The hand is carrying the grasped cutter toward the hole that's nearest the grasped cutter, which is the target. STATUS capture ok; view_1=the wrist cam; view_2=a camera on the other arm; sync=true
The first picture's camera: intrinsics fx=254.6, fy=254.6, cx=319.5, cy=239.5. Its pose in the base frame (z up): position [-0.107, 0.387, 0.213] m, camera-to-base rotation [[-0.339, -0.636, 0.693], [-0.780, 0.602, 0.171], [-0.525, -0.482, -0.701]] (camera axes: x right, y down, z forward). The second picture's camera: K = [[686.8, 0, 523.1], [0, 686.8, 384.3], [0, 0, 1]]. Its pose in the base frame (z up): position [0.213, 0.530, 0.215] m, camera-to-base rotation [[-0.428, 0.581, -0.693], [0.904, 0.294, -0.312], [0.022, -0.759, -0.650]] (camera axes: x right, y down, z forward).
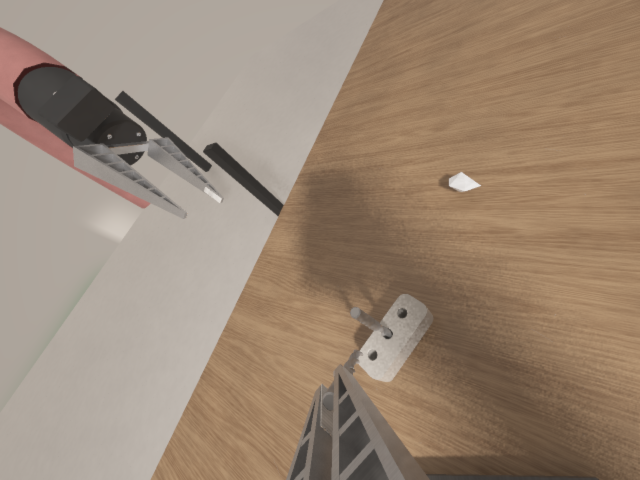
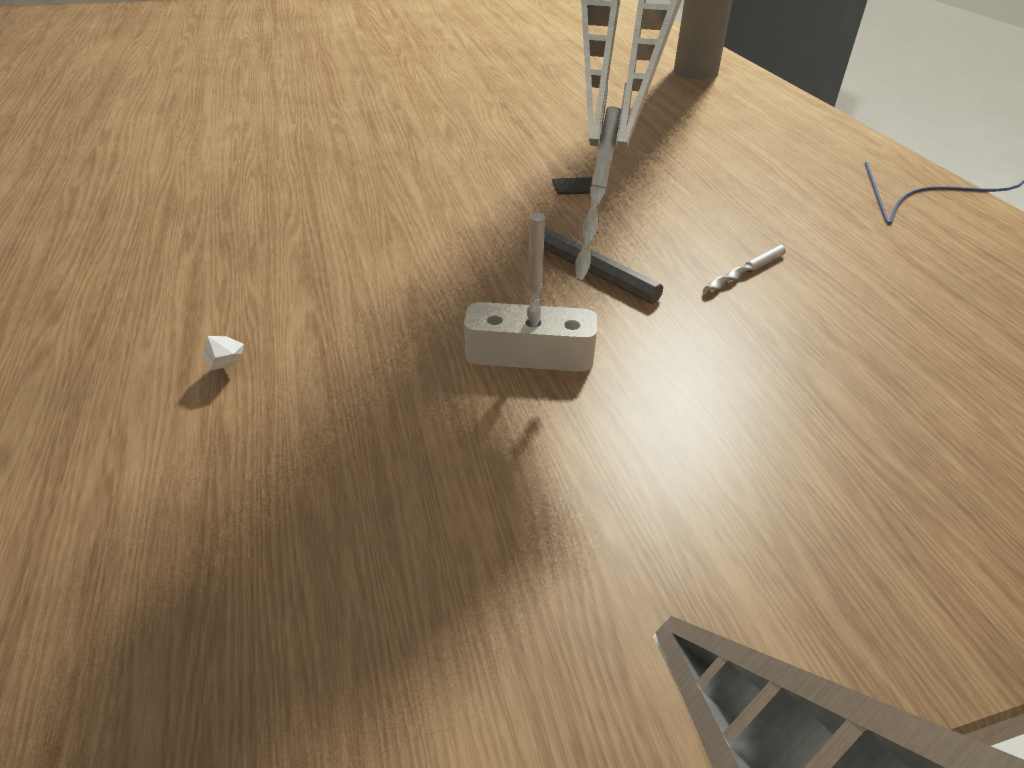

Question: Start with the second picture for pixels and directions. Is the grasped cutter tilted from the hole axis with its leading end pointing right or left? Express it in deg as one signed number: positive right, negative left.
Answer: -7
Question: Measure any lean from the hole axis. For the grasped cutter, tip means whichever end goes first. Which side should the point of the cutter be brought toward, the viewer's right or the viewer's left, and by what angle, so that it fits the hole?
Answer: The viewer's right, 7°
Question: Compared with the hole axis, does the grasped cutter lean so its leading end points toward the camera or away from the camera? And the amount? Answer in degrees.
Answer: 26 degrees toward
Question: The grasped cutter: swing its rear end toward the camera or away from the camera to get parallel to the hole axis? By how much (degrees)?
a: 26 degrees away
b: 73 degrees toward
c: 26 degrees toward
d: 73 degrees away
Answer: c
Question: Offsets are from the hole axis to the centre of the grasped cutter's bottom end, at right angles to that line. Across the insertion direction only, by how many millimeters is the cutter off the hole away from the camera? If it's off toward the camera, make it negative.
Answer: +2.0 mm
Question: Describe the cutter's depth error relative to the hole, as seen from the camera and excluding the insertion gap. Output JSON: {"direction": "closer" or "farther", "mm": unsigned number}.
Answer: {"direction": "farther", "mm": 2.0}
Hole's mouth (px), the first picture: (372, 354)
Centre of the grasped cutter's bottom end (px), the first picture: (358, 352)
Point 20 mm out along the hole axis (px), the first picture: (361, 349)
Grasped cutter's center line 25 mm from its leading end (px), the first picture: (352, 363)
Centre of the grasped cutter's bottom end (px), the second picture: (579, 278)
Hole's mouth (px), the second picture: (572, 324)
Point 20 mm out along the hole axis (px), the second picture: (575, 289)
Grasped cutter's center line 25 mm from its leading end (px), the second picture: (590, 223)
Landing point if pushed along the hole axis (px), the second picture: (575, 322)
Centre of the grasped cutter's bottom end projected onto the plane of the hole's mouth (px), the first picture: (372, 358)
